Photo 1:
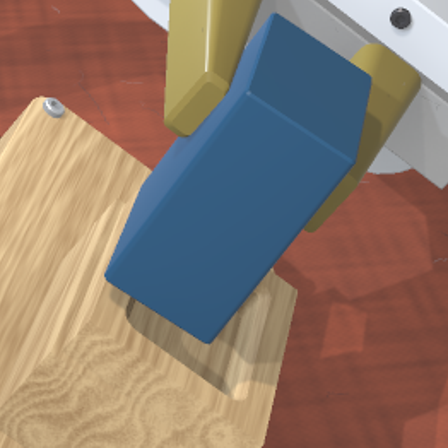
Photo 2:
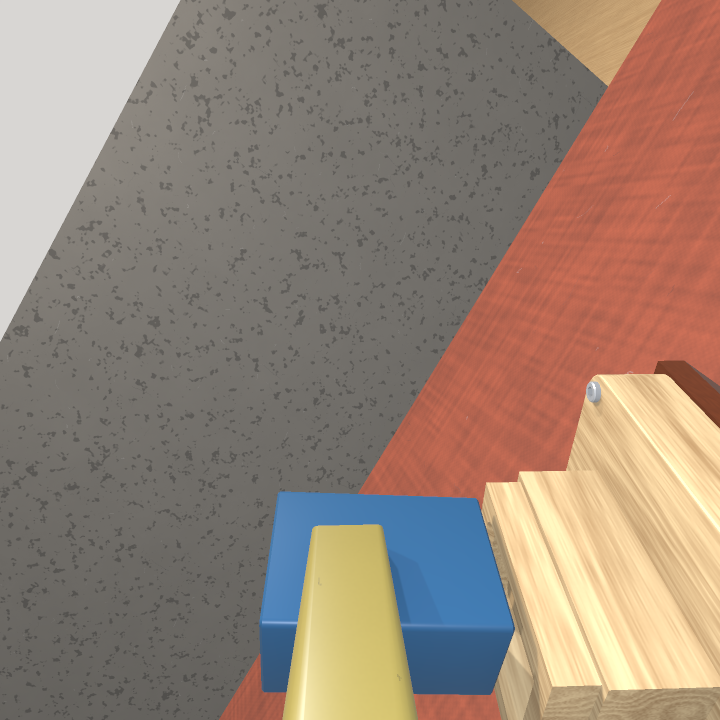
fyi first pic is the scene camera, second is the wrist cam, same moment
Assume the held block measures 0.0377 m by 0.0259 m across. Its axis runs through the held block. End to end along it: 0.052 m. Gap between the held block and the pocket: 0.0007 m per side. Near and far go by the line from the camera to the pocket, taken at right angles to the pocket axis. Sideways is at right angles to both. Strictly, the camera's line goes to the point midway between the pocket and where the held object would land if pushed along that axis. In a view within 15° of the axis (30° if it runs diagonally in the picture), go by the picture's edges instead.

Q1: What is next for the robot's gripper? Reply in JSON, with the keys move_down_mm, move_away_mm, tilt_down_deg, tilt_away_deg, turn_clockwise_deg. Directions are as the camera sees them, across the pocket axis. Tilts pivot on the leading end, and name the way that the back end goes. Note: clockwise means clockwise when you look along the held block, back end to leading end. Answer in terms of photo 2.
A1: {"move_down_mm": 7.6, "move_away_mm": 8.1, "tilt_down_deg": 2, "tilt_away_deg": 3, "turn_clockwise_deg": 0}
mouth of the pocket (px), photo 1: (201, 304)
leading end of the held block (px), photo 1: (173, 263)
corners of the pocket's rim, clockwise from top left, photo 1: (168, 219), (265, 290), (237, 397), (131, 320)
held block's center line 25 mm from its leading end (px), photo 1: (238, 179)
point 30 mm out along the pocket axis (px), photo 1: (288, 211)
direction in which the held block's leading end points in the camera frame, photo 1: [-0.57, 0.76, 0.30]
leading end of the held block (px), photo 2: (484, 589)
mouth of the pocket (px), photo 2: (500, 622)
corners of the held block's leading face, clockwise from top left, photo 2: (477, 498), (515, 628), (491, 693), (461, 561)
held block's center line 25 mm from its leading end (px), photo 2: (383, 587)
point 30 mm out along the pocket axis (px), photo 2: (383, 625)
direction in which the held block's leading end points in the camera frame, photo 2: [1.00, 0.05, 0.06]
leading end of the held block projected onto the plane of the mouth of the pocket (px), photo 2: (504, 589)
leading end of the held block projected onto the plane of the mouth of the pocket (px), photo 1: (159, 278)
